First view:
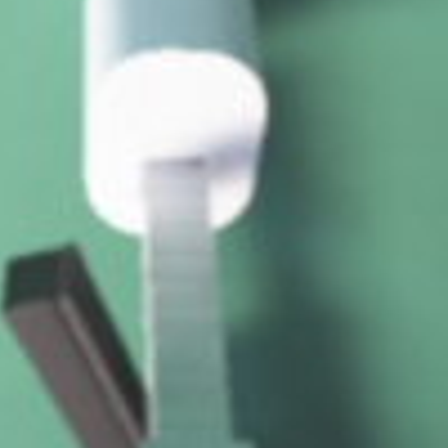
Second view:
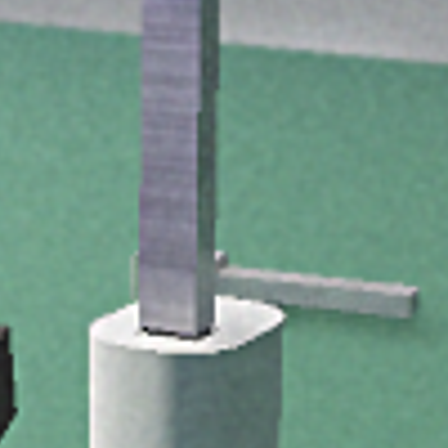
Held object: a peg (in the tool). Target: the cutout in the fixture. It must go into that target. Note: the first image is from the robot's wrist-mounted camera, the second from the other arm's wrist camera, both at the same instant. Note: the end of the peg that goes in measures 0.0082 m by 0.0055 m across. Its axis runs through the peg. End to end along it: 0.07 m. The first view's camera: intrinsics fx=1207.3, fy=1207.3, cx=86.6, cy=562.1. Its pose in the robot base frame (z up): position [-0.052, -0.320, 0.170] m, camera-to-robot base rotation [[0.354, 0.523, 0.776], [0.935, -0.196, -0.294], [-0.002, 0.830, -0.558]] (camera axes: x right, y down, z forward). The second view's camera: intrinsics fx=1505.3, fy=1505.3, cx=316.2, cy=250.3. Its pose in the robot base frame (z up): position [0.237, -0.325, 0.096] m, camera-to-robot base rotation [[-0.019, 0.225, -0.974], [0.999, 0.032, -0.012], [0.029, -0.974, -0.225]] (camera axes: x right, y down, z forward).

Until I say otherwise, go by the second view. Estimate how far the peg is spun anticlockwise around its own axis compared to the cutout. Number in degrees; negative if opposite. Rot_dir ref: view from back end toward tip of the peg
0
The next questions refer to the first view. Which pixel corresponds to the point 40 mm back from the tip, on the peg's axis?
(188, 409)
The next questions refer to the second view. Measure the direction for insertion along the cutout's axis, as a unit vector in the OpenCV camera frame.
[-0.03, 0.97, 0.23]
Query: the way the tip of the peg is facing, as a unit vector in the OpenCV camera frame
[-0.03, 0.97, 0.22]
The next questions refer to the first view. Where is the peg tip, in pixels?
(174, 177)
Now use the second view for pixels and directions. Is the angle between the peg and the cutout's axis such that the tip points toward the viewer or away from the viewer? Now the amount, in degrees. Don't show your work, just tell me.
0°
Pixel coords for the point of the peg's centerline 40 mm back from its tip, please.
(180, 20)
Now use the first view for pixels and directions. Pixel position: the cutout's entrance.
(176, 180)
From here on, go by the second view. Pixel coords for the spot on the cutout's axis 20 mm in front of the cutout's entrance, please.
(178, 180)
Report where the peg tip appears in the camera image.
(176, 328)
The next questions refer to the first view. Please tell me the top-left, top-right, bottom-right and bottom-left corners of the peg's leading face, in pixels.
(144, 159), (207, 161), (203, 195), (141, 194)
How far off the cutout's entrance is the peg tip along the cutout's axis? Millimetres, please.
0.2 mm
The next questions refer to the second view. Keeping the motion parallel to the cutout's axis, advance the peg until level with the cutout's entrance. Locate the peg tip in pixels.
(176, 329)
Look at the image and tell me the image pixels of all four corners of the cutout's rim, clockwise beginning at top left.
(133, 332), (158, 320), (220, 329), (197, 342)
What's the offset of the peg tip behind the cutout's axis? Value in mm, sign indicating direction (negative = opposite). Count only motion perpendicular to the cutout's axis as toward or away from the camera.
+0.6
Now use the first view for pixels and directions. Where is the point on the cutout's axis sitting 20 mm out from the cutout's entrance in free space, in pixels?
(182, 287)
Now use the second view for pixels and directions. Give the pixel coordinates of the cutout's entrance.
(177, 331)
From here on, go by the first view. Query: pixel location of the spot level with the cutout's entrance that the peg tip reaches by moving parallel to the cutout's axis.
(174, 177)
